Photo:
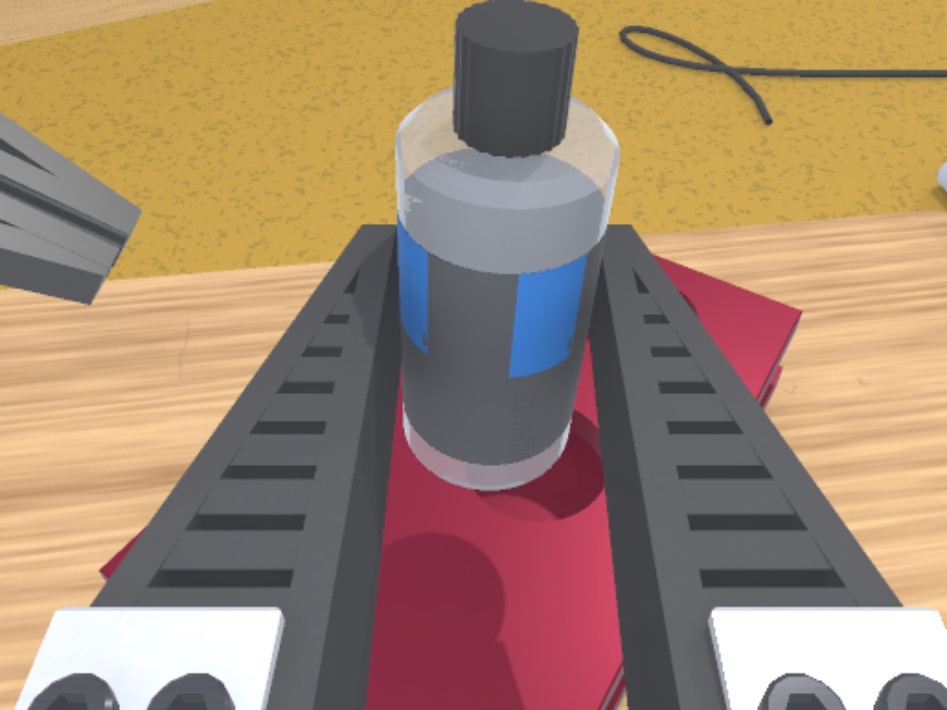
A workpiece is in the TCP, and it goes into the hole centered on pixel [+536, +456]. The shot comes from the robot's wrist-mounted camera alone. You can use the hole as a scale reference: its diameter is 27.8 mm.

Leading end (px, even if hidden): [486, 427]
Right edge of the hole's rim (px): [610, 458]
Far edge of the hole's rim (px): [536, 399]
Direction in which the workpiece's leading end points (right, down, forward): [-0.06, 0.75, 0.66]
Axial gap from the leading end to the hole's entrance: 27 mm
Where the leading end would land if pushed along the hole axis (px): [487, 520]
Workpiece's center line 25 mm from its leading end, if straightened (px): [484, 312]
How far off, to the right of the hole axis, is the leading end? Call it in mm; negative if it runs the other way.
-9
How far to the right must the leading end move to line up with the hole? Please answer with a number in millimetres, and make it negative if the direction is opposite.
9
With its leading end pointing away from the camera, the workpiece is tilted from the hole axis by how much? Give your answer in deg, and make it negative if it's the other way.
0
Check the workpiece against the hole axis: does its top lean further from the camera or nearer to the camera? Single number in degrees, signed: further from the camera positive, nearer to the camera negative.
0
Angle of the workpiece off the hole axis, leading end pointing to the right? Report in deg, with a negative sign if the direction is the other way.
-3
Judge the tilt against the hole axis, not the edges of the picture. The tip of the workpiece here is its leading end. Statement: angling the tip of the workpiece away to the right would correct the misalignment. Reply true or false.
true
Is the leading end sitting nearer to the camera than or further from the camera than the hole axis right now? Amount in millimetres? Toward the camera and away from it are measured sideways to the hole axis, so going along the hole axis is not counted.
14 mm nearer
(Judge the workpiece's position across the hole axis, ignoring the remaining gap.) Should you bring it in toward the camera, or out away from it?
Out away from it
